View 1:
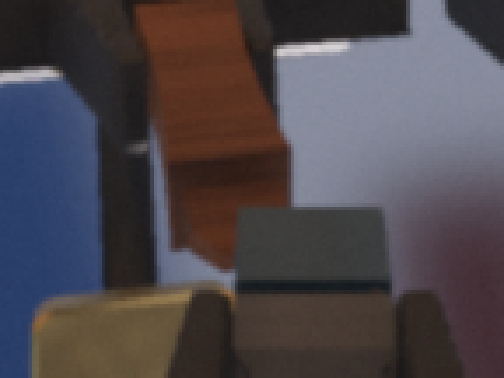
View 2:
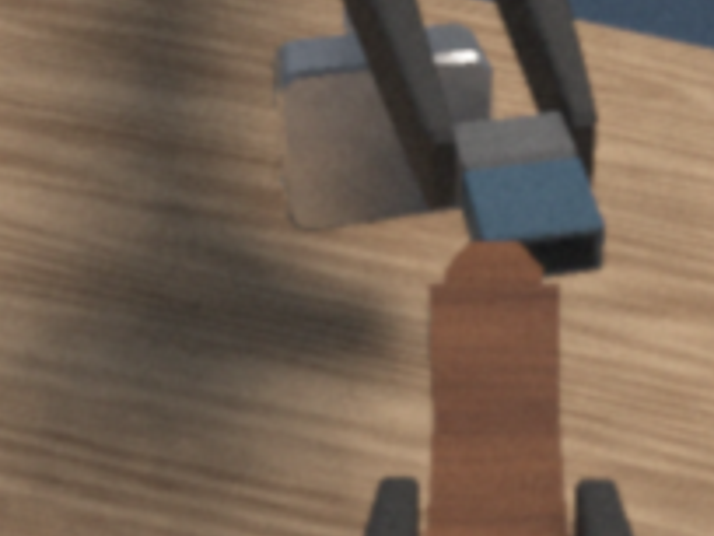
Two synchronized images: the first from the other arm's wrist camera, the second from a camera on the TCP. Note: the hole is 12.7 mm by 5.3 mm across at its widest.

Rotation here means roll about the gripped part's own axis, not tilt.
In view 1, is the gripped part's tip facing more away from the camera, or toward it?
toward
